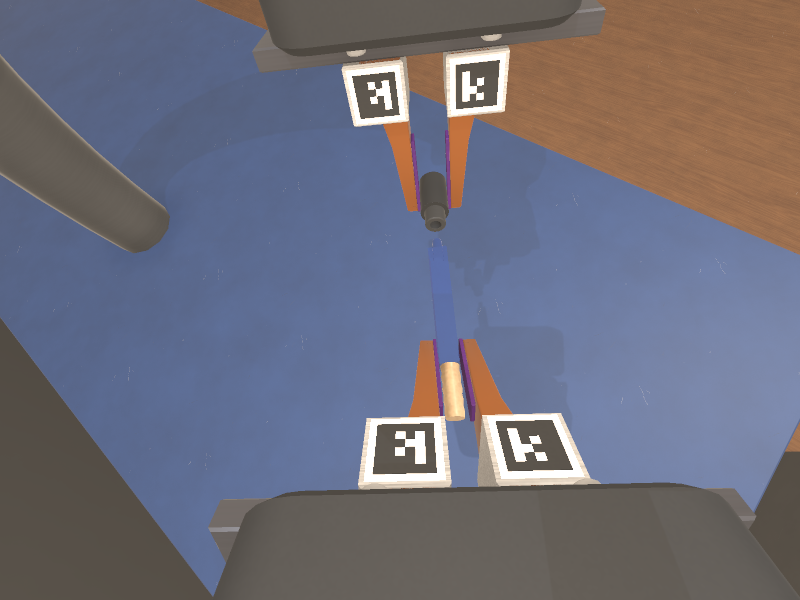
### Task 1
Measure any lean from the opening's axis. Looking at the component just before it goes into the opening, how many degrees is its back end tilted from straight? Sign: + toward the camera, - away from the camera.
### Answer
-7°
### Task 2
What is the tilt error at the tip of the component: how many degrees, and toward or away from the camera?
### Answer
7° toward the camera
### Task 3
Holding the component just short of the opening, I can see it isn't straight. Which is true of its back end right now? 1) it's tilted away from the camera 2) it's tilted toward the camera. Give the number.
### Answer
1
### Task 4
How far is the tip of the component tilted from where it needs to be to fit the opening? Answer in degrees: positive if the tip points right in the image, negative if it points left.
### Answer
-2°
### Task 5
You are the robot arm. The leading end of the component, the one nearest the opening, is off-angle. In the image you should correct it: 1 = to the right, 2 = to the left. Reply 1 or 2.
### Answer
1
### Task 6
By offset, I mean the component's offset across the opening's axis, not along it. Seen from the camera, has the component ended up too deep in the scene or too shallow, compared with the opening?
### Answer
Too shallow
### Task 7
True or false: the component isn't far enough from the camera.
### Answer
True
